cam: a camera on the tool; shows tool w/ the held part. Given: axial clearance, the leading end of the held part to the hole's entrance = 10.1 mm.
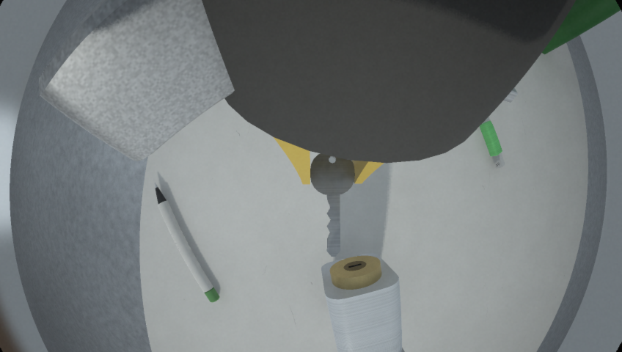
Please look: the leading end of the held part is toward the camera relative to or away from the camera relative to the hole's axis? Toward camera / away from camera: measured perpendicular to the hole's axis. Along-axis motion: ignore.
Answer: toward

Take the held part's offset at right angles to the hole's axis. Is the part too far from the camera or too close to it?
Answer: Too close to the camera, by 4.1 mm.

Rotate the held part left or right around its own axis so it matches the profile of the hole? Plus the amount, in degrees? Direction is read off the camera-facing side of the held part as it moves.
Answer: Hard to tell from this view: probably between 15° left and 21° right. A closer look or another angle would help.

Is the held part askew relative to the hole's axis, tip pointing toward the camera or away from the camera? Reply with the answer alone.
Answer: toward

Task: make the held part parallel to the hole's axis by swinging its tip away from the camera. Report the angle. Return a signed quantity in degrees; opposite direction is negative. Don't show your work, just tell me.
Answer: 7

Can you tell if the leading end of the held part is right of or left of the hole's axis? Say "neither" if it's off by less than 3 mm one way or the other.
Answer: left

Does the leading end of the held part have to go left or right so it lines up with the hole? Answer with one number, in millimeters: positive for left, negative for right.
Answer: -11.1

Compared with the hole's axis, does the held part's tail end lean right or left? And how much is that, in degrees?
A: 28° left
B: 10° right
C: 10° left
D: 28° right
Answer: B

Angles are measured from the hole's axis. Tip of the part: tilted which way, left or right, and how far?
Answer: 10° to the left

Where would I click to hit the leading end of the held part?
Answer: [333, 256]

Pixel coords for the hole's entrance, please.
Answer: [354, 265]

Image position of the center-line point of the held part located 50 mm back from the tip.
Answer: [332, 166]

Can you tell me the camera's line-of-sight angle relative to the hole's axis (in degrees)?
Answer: 66°

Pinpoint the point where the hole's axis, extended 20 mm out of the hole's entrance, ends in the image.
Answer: [349, 233]

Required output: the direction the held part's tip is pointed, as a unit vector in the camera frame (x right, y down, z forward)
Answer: [0.01, 0.99, -0.12]

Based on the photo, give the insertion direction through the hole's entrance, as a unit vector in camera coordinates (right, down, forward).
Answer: [0.20, 0.98, -0.02]

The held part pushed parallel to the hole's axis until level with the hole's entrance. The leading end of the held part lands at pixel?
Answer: [336, 272]

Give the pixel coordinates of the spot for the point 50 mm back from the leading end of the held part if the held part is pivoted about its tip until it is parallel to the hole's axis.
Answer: [315, 166]
